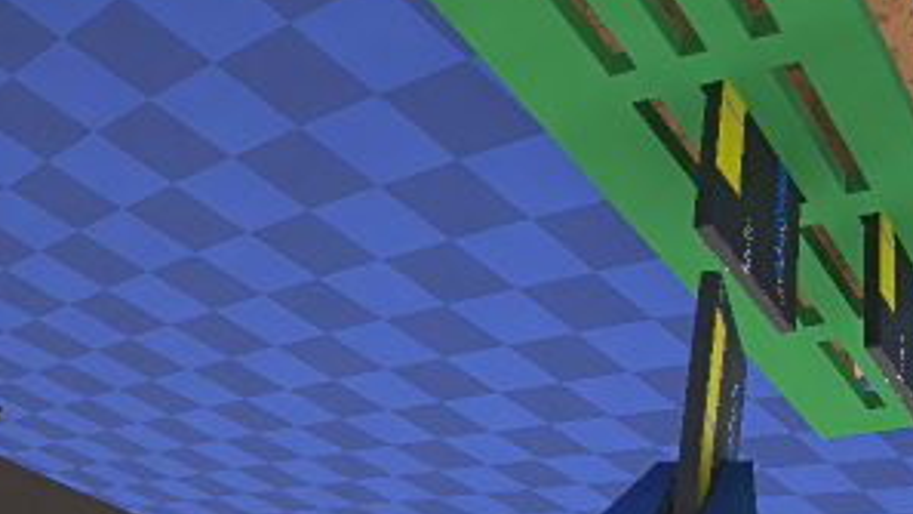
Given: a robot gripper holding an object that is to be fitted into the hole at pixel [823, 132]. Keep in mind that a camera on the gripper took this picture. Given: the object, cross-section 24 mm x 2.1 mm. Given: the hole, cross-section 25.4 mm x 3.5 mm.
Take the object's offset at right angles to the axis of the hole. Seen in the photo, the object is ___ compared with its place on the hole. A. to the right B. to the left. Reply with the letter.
B
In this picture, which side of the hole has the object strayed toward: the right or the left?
It has strayed toward the left.
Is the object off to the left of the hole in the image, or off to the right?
It's off to the left.
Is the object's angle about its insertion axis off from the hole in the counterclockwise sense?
No.
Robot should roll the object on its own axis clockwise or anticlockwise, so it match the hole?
anticlockwise
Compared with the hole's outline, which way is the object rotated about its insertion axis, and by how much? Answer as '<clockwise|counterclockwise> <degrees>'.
clockwise 18
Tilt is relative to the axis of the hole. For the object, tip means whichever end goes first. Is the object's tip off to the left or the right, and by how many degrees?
The right, 3°
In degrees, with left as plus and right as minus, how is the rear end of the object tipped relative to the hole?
+3°
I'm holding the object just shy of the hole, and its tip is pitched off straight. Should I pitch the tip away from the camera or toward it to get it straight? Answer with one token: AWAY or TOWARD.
AWAY
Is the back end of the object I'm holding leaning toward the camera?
No.
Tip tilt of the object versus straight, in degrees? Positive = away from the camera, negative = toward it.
-6°
